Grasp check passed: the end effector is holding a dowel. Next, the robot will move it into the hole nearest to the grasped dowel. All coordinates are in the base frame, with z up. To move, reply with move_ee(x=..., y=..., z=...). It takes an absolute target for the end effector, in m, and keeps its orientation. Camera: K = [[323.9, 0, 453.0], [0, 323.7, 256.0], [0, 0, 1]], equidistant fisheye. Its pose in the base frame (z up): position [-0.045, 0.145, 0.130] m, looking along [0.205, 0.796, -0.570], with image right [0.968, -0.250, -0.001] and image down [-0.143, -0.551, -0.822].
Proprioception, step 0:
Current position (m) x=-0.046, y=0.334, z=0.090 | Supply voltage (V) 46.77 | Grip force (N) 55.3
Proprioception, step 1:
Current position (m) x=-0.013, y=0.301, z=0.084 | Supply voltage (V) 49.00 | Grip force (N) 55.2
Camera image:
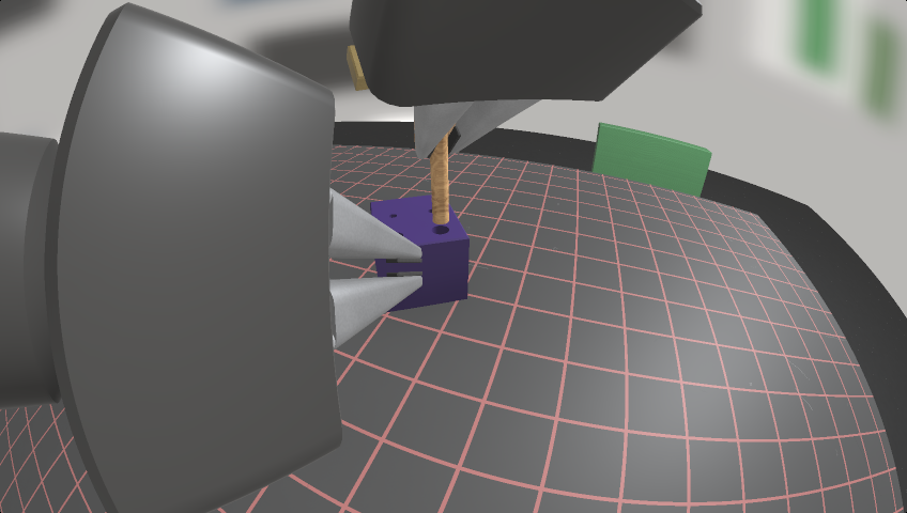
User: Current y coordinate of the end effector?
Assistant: 0.301 m
